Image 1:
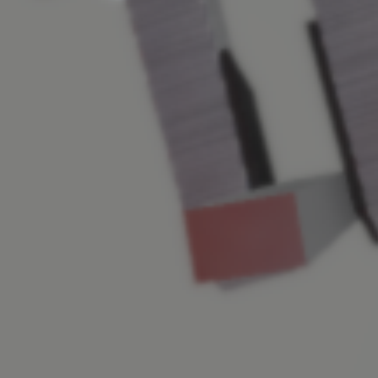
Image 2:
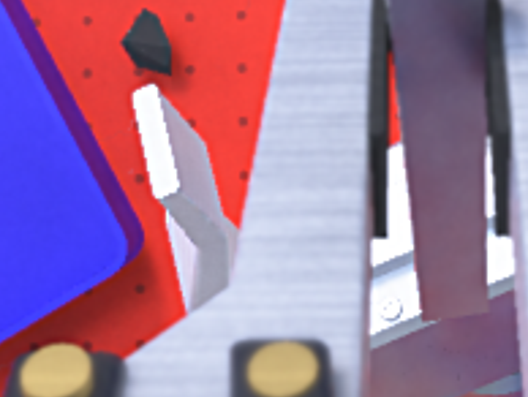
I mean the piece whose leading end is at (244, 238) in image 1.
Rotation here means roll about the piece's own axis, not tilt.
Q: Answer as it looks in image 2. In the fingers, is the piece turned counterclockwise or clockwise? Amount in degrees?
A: 7.7° counterclockwise
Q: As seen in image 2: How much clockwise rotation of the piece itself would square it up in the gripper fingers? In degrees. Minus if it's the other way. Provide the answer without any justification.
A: 7.7
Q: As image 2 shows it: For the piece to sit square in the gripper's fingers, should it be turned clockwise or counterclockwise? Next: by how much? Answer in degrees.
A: 7.7° clockwise
